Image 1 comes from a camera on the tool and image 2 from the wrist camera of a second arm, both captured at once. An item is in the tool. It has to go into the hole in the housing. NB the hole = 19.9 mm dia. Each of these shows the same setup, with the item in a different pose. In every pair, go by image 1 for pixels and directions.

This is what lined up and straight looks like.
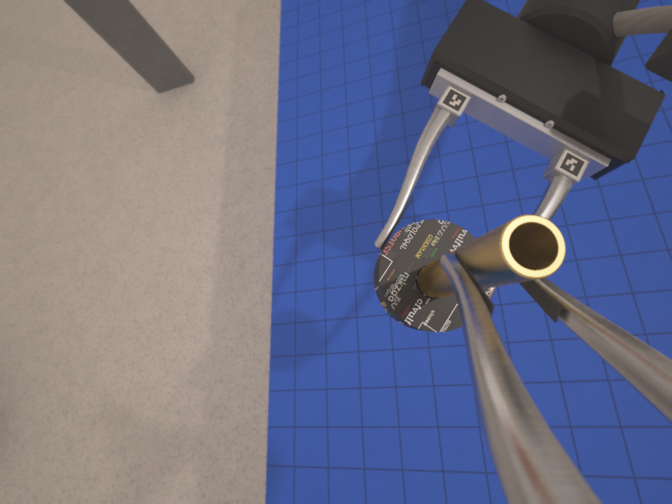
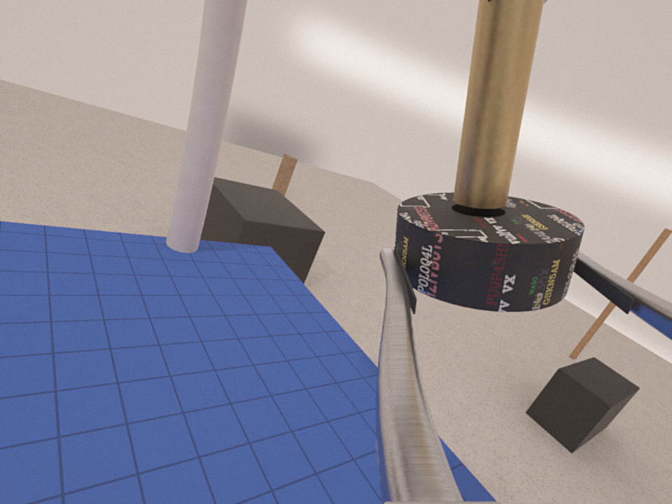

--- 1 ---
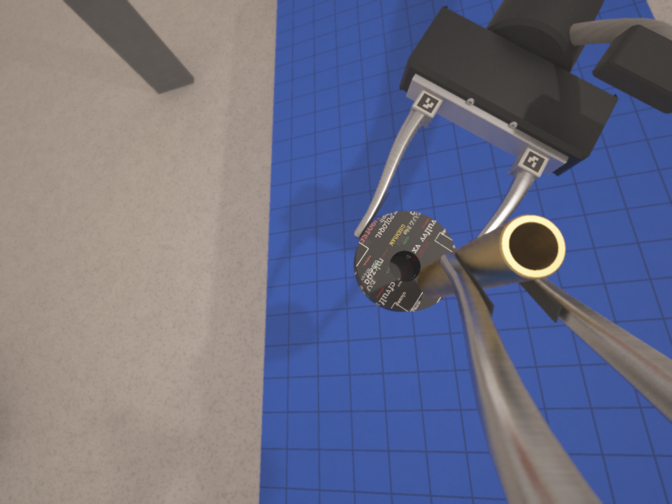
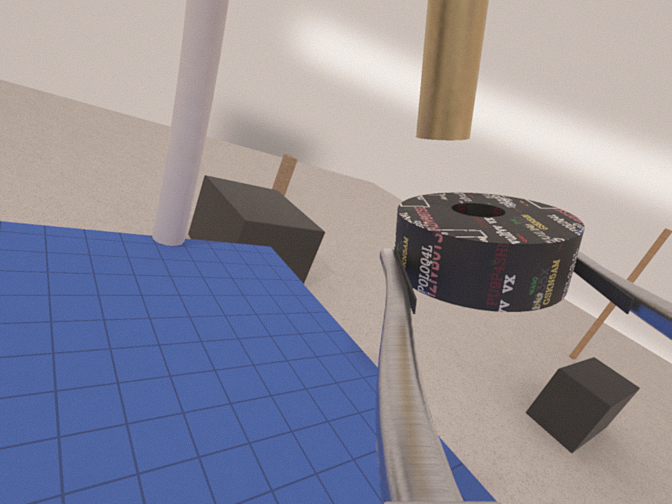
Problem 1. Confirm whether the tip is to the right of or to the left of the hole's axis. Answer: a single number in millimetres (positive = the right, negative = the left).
11.1

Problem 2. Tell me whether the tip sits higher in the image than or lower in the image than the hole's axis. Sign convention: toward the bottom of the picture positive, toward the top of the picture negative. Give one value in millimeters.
11.8

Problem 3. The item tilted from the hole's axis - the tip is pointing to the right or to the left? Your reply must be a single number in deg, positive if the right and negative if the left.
0.0

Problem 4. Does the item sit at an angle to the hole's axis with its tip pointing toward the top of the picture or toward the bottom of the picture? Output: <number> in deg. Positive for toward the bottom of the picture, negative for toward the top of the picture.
0.0

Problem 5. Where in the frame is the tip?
(434, 280)

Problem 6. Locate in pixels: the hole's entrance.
(405, 266)

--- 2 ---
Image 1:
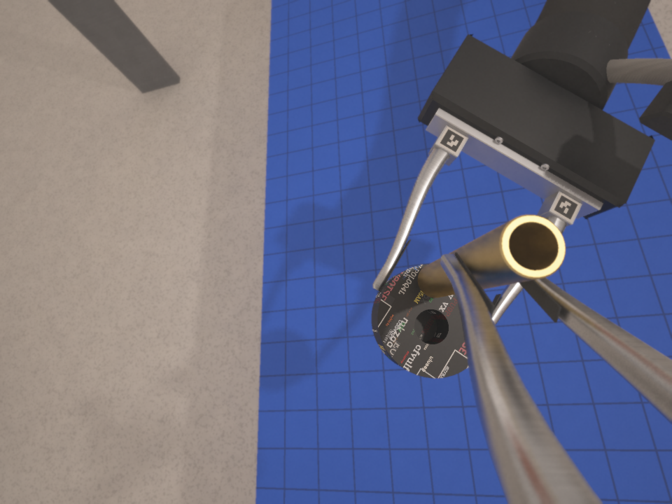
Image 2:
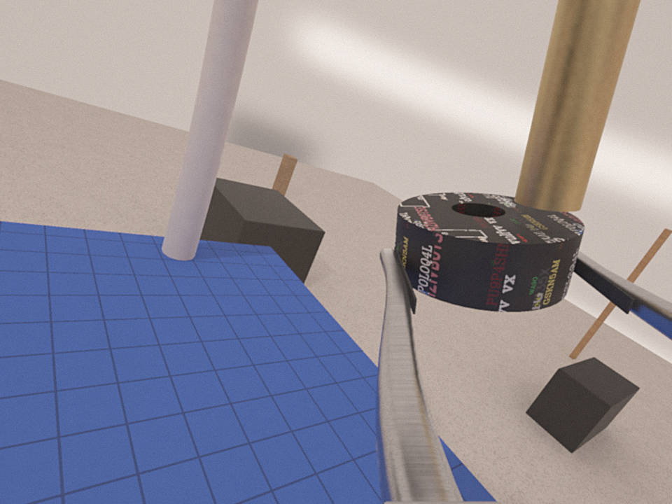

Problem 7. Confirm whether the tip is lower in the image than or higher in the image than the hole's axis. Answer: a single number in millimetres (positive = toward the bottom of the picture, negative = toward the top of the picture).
-25.5

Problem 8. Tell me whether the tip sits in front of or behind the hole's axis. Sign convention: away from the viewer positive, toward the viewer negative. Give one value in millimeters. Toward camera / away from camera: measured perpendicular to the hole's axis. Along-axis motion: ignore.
3.0

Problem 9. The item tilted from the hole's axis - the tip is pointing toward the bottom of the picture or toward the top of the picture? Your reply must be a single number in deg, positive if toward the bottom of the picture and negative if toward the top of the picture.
0.5

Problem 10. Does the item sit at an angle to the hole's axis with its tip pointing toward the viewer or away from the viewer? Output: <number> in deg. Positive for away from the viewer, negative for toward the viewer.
2.3

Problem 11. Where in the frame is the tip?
(434, 280)

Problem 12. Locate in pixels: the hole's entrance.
(431, 326)
